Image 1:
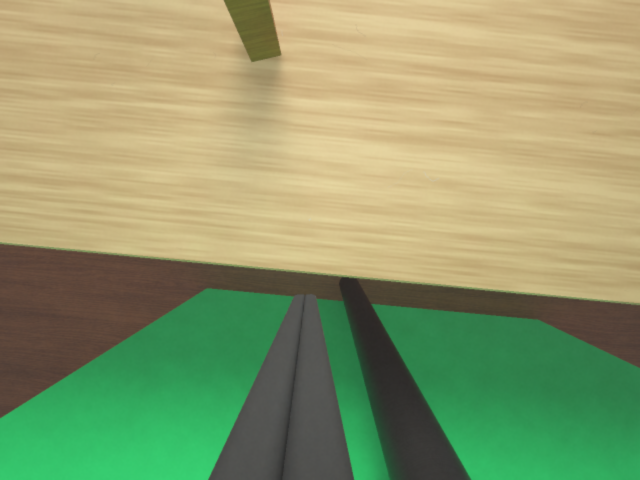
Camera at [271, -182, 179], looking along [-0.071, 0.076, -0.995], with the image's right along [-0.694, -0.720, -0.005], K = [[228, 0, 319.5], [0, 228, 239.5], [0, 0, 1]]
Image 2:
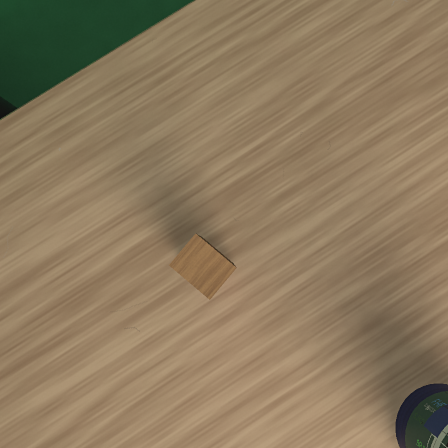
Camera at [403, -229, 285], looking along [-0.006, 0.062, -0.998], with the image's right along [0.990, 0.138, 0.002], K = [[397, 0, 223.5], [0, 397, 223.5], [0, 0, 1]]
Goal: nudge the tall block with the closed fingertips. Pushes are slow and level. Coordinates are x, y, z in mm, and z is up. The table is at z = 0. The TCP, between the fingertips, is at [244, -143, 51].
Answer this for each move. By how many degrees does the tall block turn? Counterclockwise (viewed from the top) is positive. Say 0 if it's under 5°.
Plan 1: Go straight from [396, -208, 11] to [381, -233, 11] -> 40
